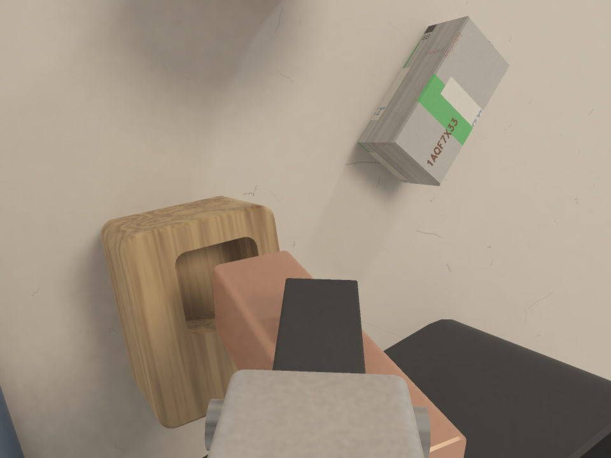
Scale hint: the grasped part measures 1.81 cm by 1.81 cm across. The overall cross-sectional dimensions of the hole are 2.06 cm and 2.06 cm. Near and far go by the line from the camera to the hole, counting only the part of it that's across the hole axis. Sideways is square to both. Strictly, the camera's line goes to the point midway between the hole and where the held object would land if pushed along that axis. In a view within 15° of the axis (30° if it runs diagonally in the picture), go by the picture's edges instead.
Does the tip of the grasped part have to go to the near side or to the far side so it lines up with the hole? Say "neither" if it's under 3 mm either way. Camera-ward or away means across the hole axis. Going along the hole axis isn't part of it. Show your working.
Tip at [252, 292], hole at [222, 285]
Gap along the axis ≈ 12.1 mm
Pushed straight in, it lands at [233, 280]
Its miss has a component of 6.2 px to the far side
Scale that way ≈ 3.82 px/mm
Offset = 6.2 / 3.82 = 1.6 mm
So: neither

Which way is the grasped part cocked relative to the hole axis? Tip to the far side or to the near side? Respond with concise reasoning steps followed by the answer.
Tip at [252, 292]
10 mm back along its center line: [270, 315]
If it were straight, that would be at [271, 303]
The difference has a component of 6.2 px to the far side
At about 4.2 px/mm, that's 6.2 / 4.2 = 1.5 mm
Its tail end leans asin(1.5 / 10) = 9° that way, so its tip points to the near side
So: Near side

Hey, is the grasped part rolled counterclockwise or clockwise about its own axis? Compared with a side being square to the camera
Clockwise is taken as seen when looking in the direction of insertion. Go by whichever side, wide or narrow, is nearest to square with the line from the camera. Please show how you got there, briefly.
Across its tip, its midline runs from [213, 301] to [289, 283]
Square to the camera, that would run from [219, 317] to [285, 267]
So it's rolled about 29° clockwise
So: Clockwise

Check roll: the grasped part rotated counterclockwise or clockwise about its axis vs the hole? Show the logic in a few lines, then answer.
Across its tip, its midline runs from [213, 301] to [289, 283]
Matched to the hole, that would run from [213, 302] to [289, 282]
So it's rolled about 2° clockwise
So: Clockwise
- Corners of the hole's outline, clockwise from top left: [172, 255], [255, 234], [268, 313], [189, 339]
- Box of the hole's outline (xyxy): [172, 234, 268, 339]
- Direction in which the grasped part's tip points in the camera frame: [-0.44, -0.40, 0.81]
